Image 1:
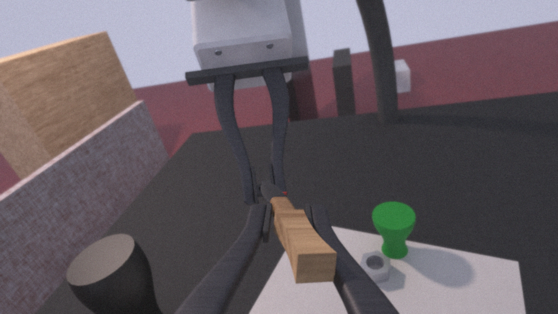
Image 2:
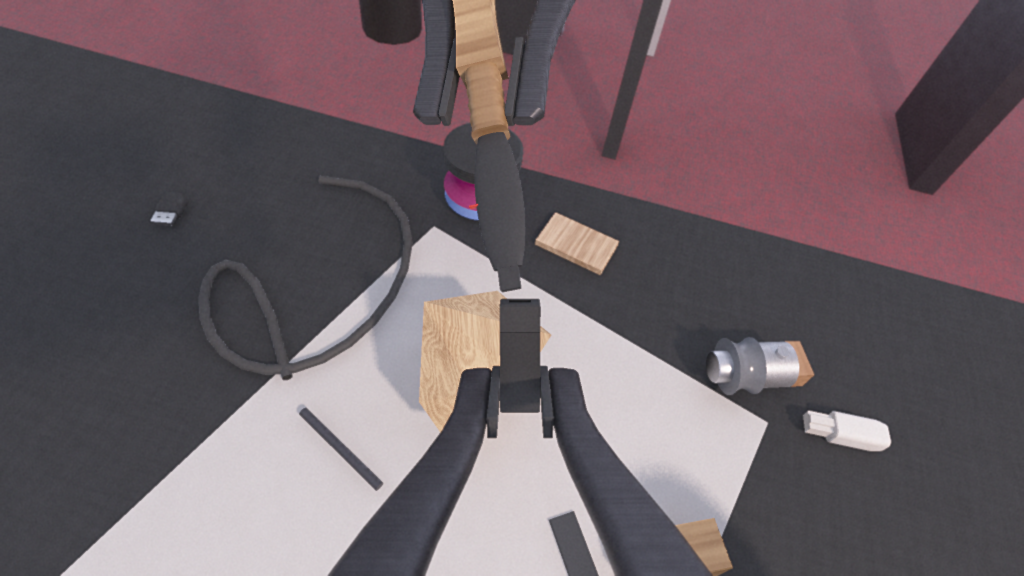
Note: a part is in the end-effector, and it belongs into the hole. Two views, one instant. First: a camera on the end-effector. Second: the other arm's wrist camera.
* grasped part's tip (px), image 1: (266, 182)
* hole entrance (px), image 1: (263, 188)
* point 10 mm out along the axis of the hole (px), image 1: (262, 183)
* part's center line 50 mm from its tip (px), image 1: (286, 216)
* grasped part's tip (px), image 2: (510, 289)
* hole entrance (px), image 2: (520, 301)
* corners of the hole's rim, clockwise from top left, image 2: (509, 300), (531, 300), (531, 302), (508, 302)
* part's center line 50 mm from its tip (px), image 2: (484, 87)
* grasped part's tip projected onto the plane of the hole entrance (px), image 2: (510, 304)
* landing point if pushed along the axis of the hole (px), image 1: (266, 183)
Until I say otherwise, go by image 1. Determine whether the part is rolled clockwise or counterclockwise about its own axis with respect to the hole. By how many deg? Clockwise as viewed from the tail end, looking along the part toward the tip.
Can't tell exactly from this view: probably between 18° clockwise and 13° counterclockwise. I'd look again from closer, or from another side.
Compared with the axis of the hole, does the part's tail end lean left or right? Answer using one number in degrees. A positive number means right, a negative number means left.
5
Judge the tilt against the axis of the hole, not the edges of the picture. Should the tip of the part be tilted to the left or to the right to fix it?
The tip should be tilted to the right.
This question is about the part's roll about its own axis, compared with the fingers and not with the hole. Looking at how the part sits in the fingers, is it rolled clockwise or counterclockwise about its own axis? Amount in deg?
Hard to tell from this view: somewhere between 12° clockwise and 19° counterclockwise. A closer look or another angle would help.
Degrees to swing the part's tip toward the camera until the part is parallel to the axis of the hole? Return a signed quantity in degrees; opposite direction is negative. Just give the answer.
33
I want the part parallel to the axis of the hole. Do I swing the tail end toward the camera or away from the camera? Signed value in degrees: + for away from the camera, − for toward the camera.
33
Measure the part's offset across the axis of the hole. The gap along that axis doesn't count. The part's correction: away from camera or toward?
Toward the camera.
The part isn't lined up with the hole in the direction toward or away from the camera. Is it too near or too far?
Too far
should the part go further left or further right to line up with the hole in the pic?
further left
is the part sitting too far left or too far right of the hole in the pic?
too far right
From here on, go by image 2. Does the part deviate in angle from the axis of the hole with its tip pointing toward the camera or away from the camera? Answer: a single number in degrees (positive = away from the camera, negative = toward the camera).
-32
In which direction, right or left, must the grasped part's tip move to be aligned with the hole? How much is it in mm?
right, 1.9 mm
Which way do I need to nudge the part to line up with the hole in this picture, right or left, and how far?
Right, 1.9 mm
